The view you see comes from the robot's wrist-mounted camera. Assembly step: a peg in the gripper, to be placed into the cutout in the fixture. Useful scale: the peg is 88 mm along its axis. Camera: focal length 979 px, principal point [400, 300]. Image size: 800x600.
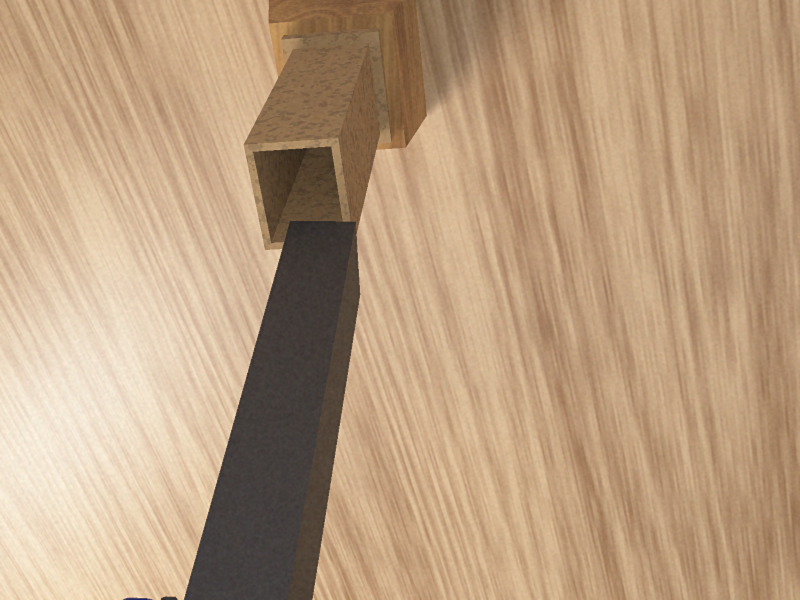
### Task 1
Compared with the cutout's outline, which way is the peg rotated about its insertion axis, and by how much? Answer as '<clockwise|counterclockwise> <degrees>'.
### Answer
clockwise 5

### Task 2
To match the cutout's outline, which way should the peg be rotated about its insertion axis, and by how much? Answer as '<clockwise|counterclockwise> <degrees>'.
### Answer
counterclockwise 5

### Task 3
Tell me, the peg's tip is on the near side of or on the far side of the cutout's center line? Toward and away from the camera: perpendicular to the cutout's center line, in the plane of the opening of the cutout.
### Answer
far side

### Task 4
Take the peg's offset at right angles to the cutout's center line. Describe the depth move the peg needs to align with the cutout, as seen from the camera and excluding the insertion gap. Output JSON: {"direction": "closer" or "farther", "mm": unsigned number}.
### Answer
{"direction": "closer", "mm": 7}

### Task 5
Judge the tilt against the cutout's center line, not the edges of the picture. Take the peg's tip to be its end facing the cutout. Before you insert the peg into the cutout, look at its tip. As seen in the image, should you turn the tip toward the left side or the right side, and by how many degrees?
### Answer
The right side, 2 degrees

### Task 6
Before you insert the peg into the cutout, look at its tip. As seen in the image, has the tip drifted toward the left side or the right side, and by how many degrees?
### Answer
The left side, 2 degrees

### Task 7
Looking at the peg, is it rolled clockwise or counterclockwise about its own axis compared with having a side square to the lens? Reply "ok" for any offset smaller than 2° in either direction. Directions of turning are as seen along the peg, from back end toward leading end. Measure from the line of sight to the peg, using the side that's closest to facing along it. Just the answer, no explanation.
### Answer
counterclockwise

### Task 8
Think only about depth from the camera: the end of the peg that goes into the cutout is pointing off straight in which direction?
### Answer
Toward the camera

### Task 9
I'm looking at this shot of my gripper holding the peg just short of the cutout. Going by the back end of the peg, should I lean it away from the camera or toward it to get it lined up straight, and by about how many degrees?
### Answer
Toward the camera, 4°

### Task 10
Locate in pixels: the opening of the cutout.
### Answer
[300, 196]

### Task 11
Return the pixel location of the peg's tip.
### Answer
[326, 258]

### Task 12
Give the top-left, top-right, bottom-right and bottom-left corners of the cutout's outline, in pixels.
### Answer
[252, 151], [331, 146], [345, 238], [271, 242]

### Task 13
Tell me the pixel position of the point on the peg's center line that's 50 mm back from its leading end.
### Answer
[273, 503]

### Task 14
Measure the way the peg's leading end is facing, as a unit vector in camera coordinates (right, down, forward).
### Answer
[0.06, -0.60, 0.80]

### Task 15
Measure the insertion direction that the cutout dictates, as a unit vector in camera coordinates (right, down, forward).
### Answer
[0.08, -0.54, 0.84]

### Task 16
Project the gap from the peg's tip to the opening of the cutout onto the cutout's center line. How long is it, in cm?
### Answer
0.3 cm

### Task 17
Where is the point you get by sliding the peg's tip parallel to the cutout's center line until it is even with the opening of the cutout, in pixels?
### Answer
[328, 248]

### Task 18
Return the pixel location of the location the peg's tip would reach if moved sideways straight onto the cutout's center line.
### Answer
[296, 205]
